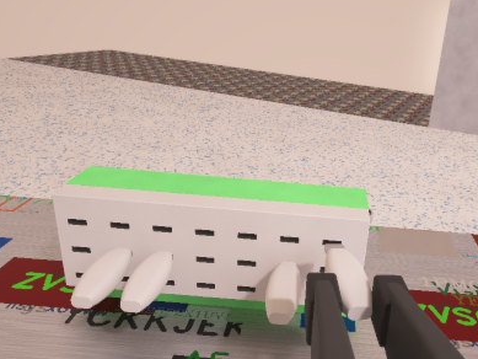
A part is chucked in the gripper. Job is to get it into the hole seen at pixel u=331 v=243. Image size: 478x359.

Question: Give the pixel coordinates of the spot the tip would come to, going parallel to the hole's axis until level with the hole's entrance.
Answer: (333, 229)
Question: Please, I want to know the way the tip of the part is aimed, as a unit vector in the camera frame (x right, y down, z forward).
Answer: [-0.16, -0.41, 0.90]
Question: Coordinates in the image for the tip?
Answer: (333, 246)
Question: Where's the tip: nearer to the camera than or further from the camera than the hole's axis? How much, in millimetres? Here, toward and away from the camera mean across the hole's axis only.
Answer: 7.4 mm nearer
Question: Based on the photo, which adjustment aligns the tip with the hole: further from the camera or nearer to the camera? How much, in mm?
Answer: 7.4 mm further
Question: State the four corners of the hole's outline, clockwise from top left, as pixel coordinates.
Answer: (322, 239), (341, 241), (340, 246), (322, 245)
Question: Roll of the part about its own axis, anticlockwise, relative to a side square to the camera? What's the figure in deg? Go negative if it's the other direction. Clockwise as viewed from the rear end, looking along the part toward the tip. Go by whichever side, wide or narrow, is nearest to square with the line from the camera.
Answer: -24
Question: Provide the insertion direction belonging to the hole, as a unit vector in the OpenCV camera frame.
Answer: [0.03, -0.40, 0.92]
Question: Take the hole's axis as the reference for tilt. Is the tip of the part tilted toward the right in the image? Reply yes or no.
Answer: no
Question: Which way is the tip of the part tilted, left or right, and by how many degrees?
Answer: Left, 11 degrees
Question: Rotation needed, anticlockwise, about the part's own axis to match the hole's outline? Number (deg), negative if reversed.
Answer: 0
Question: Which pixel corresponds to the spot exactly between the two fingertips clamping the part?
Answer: (353, 294)
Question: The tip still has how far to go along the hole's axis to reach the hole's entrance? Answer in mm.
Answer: 16.7 mm
